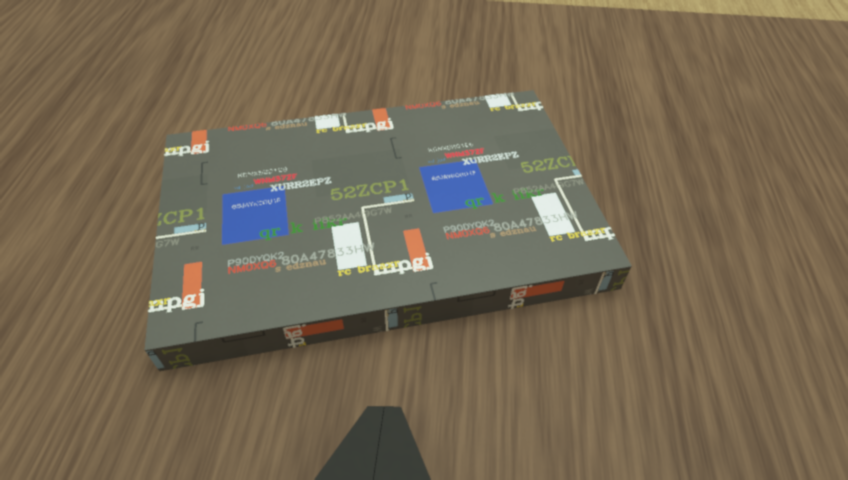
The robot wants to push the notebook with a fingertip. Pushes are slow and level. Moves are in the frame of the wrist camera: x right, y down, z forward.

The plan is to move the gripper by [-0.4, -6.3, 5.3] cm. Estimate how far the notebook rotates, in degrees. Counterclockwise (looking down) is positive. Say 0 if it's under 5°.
0

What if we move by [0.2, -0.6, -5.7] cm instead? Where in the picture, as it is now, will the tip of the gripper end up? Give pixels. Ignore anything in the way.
[374, 478]

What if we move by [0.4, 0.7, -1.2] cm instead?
[397, 459]
